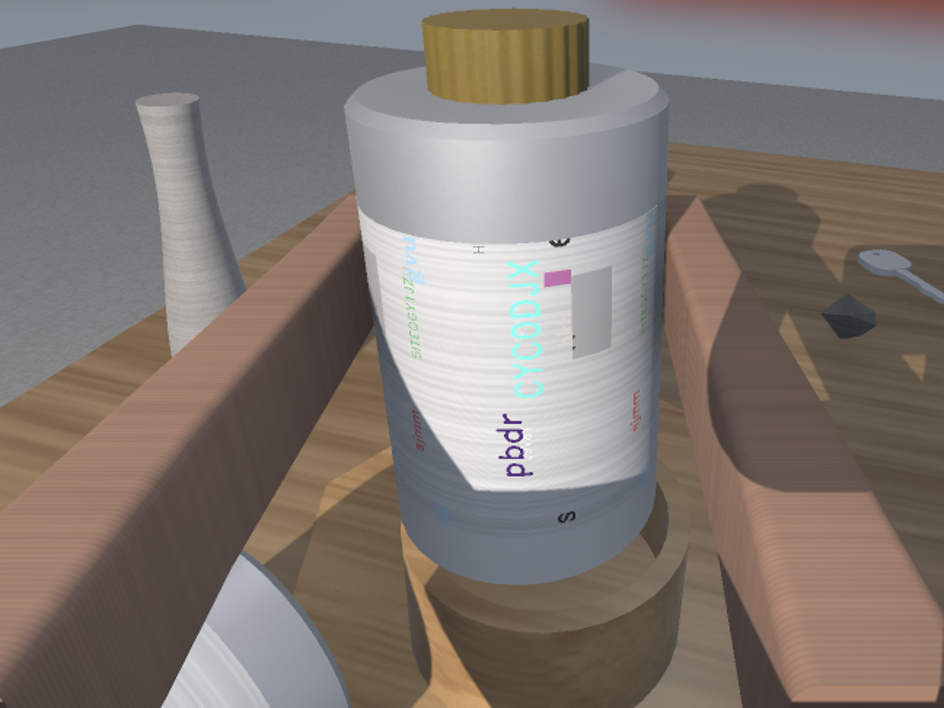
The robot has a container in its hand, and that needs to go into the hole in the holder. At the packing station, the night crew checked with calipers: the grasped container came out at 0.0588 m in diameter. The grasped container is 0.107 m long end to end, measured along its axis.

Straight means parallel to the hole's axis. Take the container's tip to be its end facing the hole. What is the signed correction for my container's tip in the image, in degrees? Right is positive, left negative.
-2.3°
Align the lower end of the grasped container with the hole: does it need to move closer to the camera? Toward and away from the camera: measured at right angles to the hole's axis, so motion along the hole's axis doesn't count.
no
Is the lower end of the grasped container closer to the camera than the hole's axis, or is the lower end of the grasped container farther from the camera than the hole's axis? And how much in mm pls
closer, 6.0 mm
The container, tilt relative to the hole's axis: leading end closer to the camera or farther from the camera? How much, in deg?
closer, 1.0 degrees
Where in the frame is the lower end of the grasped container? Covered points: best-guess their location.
(529, 490)
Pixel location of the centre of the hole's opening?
(547, 508)
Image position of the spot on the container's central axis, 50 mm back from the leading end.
(520, 300)
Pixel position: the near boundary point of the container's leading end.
(527, 583)
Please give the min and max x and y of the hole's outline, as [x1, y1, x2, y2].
[424, 432, 668, 610]
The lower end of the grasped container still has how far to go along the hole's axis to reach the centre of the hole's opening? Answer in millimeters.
11.3 mm
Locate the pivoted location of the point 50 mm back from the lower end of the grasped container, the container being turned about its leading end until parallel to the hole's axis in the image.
(529, 302)
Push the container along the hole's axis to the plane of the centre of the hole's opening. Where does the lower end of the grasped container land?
(529, 527)
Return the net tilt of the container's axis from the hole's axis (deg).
2.5 degrees
